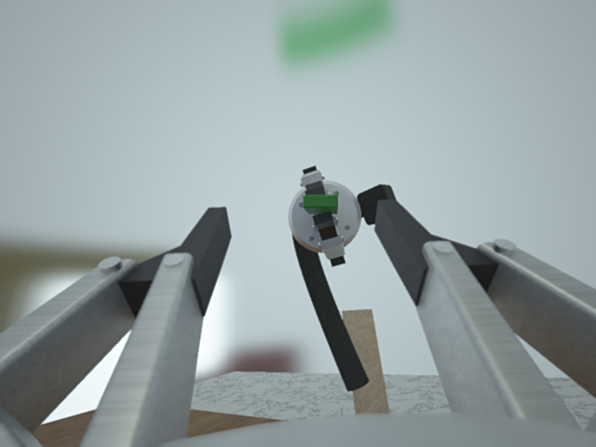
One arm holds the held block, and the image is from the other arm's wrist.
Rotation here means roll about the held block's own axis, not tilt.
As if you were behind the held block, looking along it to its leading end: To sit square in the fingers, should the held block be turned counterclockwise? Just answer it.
no
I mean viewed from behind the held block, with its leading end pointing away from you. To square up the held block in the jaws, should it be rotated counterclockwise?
no
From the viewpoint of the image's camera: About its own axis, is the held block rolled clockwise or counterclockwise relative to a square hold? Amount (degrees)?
clockwise, 17 degrees
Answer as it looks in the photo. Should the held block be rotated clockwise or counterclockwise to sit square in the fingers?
counterclockwise
